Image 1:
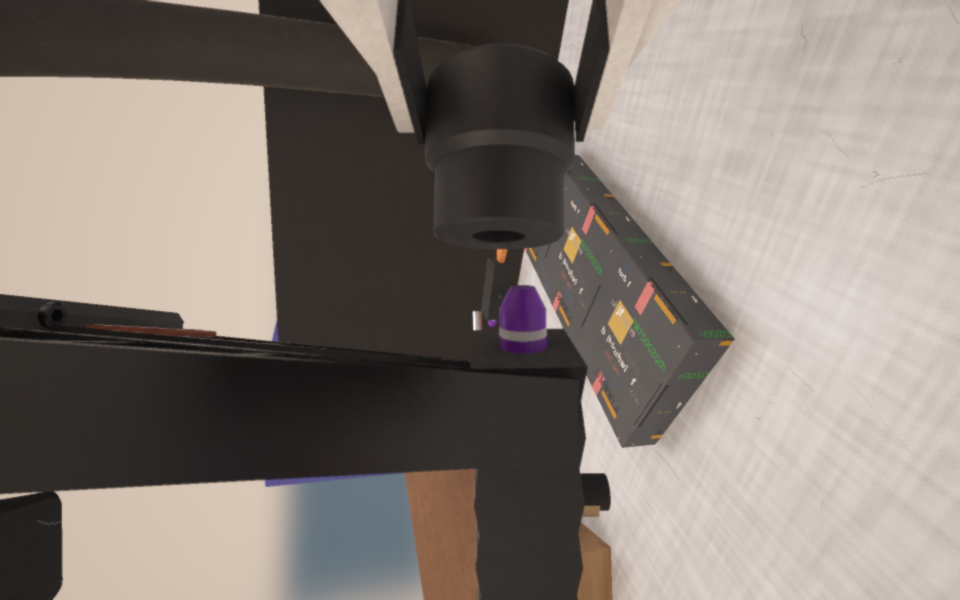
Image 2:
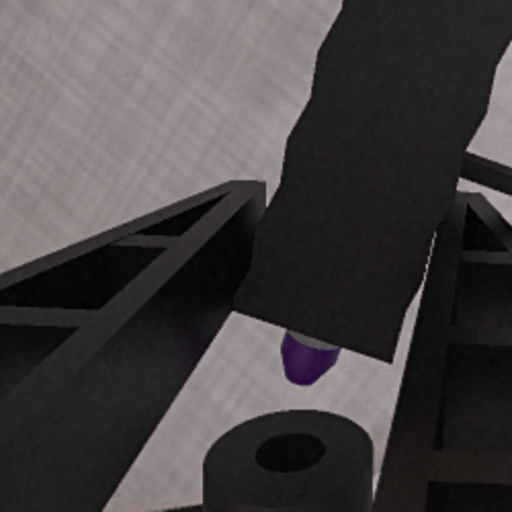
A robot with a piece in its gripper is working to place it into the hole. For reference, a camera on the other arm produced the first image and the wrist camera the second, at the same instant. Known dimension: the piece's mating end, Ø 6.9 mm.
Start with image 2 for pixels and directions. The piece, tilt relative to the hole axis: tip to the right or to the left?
left
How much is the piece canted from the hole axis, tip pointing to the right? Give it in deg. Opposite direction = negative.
-17
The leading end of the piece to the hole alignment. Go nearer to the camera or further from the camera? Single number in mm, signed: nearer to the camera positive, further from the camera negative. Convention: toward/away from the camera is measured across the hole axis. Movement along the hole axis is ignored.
+4
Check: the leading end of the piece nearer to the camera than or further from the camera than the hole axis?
further
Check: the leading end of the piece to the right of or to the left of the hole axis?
right
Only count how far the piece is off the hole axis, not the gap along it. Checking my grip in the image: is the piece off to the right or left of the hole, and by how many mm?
Right, 1 mm
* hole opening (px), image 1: [498, 237]
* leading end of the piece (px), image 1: [522, 287]
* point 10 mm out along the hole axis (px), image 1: [497, 304]
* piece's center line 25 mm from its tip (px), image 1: [523, 444]
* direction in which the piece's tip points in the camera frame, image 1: [-0.02, -0.98, -0.19]
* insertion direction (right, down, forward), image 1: [0.02, -0.99, 0.11]
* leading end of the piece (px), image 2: [299, 377]
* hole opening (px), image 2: [290, 451]
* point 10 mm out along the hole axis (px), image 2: [291, 372]
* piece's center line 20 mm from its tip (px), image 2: [355, 225]
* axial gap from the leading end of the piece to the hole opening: 7 mm
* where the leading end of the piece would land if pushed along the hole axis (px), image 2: [298, 433]
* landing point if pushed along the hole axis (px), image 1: [523, 237]
